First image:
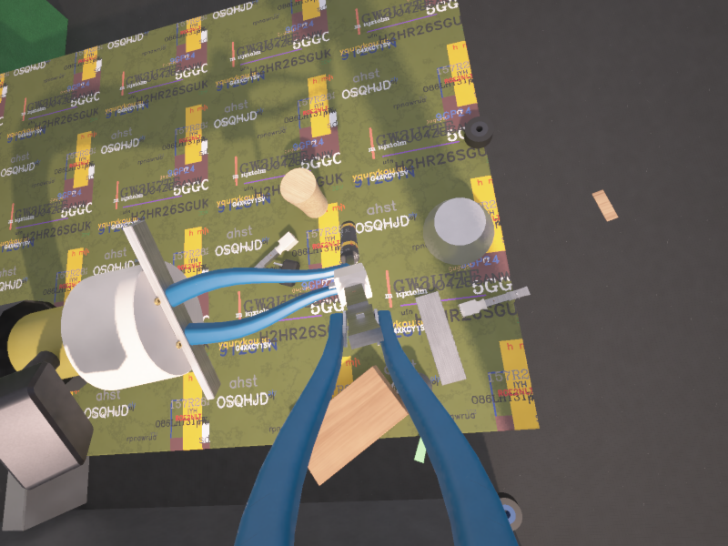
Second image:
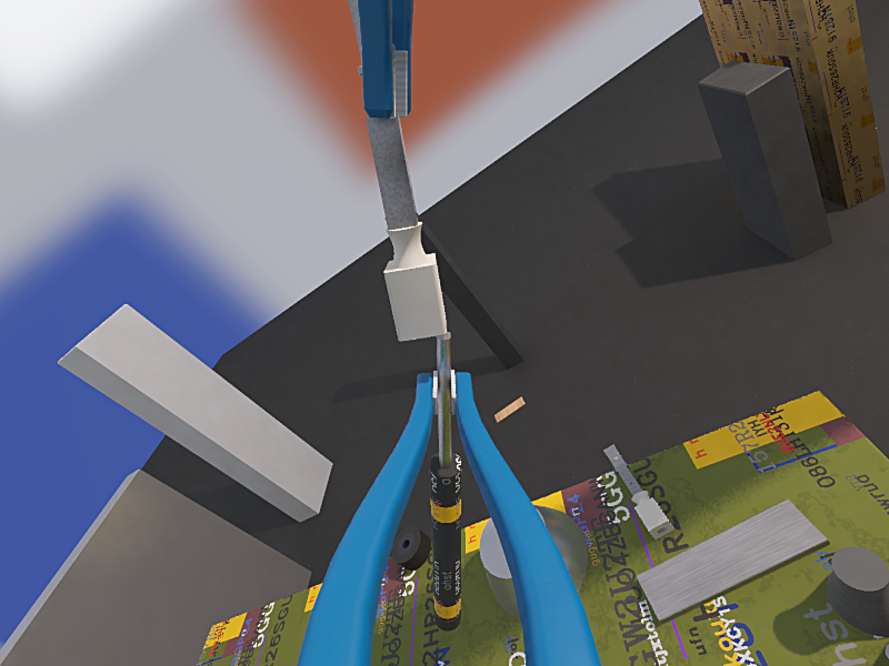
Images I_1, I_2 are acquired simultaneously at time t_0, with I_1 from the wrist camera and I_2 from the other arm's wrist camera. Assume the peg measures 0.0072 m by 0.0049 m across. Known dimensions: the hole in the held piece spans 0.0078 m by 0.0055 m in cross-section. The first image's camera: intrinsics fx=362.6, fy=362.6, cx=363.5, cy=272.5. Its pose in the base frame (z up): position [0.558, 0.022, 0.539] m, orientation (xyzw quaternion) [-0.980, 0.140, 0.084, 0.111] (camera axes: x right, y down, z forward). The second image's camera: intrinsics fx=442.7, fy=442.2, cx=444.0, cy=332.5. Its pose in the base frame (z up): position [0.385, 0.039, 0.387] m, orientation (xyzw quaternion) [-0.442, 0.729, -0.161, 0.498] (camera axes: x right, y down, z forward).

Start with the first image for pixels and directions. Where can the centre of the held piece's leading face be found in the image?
(351, 278)
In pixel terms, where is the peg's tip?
(351, 287)
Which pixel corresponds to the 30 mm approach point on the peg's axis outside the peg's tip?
(352, 309)
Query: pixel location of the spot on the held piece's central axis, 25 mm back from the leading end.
(353, 288)
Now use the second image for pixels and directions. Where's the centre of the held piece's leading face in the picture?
(423, 328)
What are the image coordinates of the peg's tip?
(443, 335)
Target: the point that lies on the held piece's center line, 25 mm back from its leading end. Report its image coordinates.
(409, 257)
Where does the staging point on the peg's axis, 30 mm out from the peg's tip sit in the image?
(442, 249)
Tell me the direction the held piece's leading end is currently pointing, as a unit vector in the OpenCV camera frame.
[0.16, 0.92, 0.36]
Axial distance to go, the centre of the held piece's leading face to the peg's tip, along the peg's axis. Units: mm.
1.9 mm
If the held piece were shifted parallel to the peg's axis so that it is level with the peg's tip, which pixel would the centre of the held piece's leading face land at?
(423, 333)
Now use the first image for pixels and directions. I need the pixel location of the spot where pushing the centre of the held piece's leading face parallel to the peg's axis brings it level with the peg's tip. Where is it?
(350, 277)
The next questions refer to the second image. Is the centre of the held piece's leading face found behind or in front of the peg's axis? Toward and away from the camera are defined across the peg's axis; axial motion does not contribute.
behind
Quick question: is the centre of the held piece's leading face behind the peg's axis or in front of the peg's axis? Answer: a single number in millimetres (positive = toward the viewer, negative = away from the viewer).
-1.7
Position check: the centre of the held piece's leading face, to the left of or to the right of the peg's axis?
left
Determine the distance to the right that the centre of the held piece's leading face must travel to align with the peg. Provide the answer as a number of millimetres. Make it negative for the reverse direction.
6.9
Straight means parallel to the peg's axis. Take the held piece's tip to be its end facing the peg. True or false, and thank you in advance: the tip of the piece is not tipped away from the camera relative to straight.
True
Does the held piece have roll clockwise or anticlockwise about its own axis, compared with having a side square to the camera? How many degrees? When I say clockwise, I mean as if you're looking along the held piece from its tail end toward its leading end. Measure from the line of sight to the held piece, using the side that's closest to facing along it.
clockwise, 5.1°
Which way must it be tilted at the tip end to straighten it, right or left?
left
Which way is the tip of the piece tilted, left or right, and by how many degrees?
Right, 8.3 degrees
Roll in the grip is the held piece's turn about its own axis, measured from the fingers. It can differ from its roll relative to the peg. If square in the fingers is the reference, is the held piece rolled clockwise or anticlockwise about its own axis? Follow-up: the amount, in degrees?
anticlockwise, 11.4°
